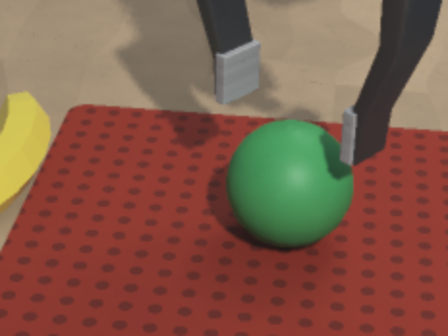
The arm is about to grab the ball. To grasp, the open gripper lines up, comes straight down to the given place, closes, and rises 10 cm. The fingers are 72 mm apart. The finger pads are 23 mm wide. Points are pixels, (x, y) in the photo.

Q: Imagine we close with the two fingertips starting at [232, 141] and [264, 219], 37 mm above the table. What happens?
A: It's held firmly, and lifts cleanly.
